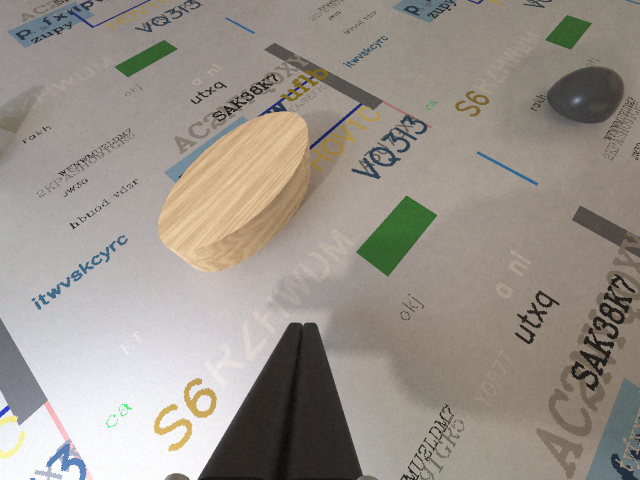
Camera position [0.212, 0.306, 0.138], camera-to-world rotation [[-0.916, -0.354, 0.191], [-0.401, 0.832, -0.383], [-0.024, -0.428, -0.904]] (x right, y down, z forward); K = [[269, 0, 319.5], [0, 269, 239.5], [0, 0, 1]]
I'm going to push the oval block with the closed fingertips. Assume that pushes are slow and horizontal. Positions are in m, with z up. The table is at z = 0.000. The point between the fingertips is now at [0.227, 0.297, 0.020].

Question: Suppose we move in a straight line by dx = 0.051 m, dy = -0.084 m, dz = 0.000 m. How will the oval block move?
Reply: It slides, and turns counterclockwise by about 30° (seen from above).

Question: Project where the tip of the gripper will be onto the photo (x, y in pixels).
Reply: [284, 152]
